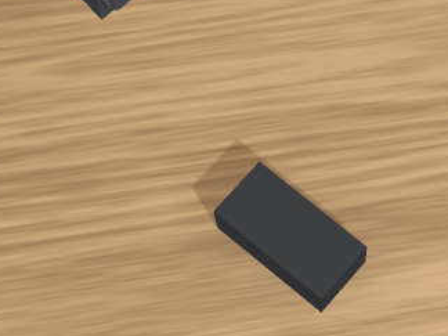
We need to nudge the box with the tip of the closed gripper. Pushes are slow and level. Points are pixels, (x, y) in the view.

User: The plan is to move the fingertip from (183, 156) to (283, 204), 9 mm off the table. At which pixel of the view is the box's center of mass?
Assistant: (290, 236)

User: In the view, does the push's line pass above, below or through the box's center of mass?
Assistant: Above it

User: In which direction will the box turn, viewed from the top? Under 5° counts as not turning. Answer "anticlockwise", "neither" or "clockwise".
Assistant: clockwise
